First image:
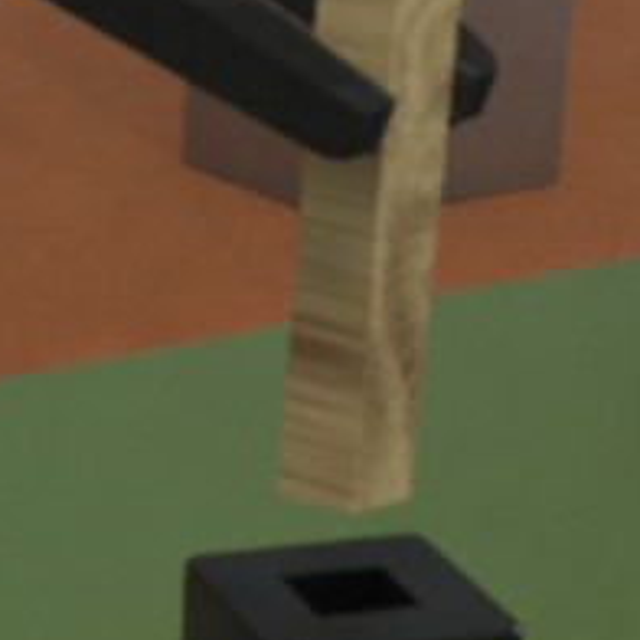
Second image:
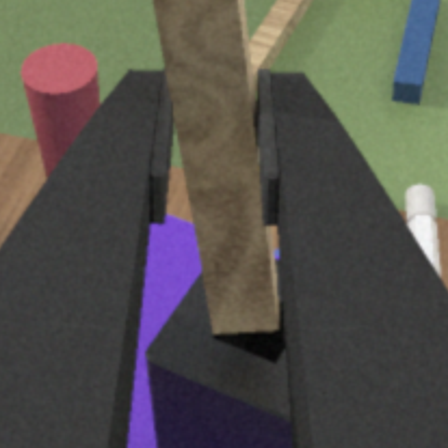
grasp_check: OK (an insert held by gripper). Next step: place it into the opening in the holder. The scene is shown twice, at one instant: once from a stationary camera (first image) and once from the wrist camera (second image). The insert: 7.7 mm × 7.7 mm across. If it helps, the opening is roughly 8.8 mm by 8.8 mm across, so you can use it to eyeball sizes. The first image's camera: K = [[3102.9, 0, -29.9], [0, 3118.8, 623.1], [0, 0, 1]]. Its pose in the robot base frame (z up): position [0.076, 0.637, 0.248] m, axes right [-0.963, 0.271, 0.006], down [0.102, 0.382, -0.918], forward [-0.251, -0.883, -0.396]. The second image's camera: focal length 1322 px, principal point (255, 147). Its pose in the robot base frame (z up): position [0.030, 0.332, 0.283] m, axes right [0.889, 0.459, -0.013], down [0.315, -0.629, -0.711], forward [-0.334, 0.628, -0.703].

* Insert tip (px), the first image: (343, 494)
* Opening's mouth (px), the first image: (350, 590)
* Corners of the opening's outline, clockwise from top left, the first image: (280, 575), (379, 565), (421, 605), (319, 616)
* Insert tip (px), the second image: (245, 305)
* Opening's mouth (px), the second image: (259, 324)
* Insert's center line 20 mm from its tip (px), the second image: (228, 193)
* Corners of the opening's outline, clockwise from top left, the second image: (245, 287), (307, 312), (275, 363), (212, 336)
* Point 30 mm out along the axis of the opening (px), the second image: (257, 154)
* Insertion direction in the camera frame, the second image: [0.01, 0.71, 0.70]
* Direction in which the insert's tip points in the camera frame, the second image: [0.09, 0.70, 0.71]
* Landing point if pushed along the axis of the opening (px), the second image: (246, 341)
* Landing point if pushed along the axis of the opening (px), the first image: (338, 575)
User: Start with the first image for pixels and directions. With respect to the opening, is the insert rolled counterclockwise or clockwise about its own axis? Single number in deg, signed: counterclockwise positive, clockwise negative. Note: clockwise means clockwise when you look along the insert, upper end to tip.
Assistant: 28
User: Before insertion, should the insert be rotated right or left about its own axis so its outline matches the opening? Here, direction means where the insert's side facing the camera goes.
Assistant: Left
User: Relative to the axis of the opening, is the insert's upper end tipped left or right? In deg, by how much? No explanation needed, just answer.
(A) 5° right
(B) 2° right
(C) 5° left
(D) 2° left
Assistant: B
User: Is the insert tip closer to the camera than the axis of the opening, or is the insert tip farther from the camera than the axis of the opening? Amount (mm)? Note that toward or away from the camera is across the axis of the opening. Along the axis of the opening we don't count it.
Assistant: 3 mm farther
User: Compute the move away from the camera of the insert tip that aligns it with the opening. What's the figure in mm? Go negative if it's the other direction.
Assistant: -3
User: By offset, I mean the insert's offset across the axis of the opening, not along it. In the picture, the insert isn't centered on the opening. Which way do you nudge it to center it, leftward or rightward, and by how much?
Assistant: Rightward, 1 mm
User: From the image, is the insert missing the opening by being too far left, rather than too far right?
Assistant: Yes
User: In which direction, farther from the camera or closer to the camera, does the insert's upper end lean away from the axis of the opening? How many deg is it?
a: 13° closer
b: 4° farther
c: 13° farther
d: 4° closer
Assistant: b
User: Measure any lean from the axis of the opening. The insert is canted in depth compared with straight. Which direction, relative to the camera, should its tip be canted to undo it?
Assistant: Away from the camera
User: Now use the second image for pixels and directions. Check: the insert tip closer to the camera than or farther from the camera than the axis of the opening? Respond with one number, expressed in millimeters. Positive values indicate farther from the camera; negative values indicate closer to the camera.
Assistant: -3
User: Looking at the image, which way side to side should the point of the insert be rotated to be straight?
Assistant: Left
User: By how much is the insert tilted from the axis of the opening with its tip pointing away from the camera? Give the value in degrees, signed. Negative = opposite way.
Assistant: 1
